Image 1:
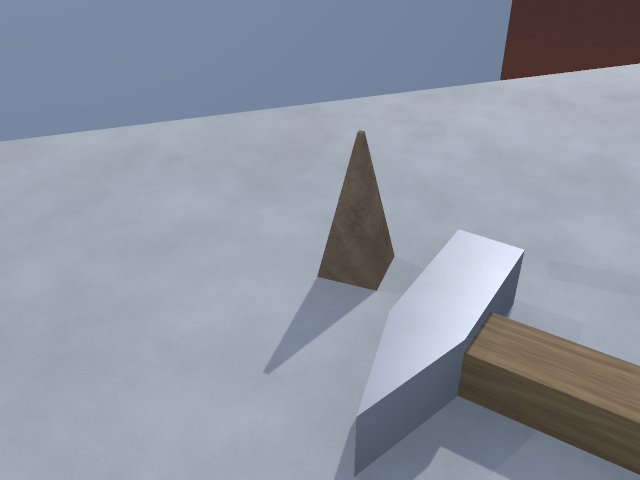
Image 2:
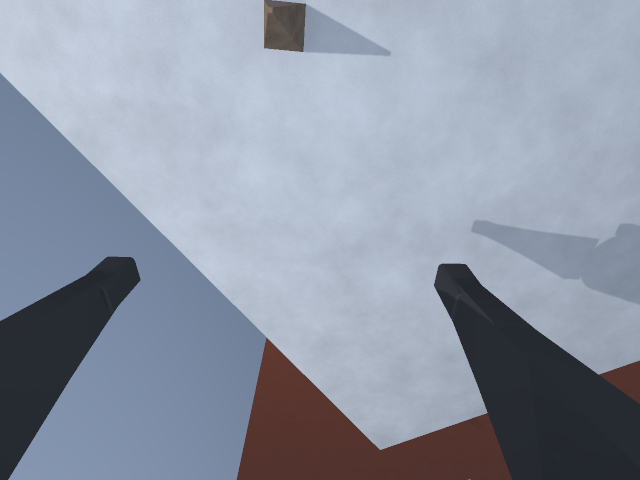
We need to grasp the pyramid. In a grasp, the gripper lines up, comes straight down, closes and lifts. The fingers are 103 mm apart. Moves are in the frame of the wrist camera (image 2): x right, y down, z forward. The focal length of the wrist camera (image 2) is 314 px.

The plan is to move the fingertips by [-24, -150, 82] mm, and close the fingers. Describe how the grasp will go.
It's held firmly, and lifts cleanly.

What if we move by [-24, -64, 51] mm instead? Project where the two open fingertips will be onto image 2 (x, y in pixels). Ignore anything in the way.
[149, 133] and [351, 138]

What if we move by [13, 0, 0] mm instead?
[175, 269] and [472, 275]

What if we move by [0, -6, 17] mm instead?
[163, 250] and [419, 256]

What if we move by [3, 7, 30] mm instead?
[184, 277] and [417, 282]

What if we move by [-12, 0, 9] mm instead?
[120, 266] and [394, 272]

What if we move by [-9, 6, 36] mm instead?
[164, 273] and [387, 278]

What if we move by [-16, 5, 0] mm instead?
[91, 284] and [388, 290]

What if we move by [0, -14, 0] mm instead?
[138, 229] and [435, 235]
